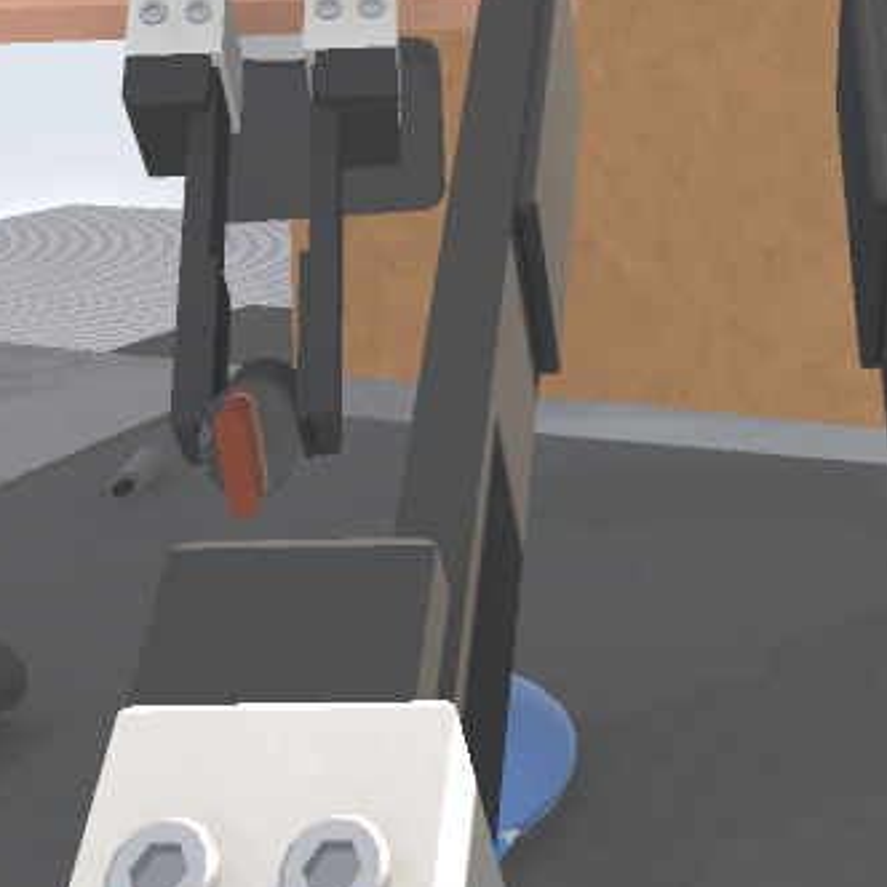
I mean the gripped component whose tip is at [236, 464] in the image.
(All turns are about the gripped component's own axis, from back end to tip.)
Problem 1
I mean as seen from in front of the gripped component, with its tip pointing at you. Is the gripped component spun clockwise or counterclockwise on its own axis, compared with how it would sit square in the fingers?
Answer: counterclockwise
